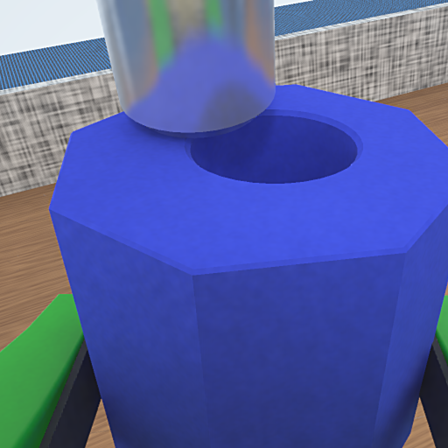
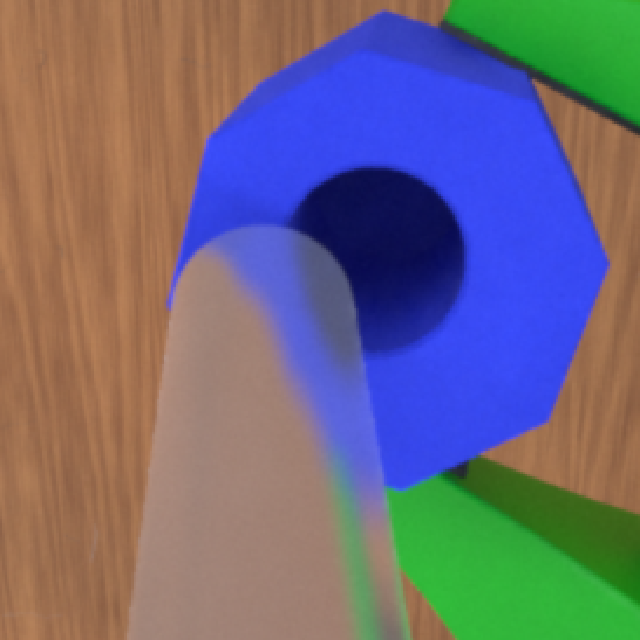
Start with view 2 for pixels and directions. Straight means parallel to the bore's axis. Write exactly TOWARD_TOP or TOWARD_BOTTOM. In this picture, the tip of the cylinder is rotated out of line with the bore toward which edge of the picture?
TOWARD_TOP
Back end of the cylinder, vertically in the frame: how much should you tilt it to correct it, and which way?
5°, up
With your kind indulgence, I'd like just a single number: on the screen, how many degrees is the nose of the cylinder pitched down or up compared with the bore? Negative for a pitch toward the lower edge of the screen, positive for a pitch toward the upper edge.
+5°
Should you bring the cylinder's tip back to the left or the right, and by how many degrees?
The right, 7°
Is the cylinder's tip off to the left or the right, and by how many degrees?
The left, 7°
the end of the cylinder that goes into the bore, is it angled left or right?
left
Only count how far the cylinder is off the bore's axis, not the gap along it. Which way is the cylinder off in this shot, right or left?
It's off to the left.
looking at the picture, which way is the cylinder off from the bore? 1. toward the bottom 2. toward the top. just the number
1
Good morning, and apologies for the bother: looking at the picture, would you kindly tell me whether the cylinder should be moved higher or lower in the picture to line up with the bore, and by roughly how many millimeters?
Higher, by 5.1 mm
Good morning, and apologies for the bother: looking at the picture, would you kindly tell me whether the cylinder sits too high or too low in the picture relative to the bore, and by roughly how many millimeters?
Too low, by 5.1 mm
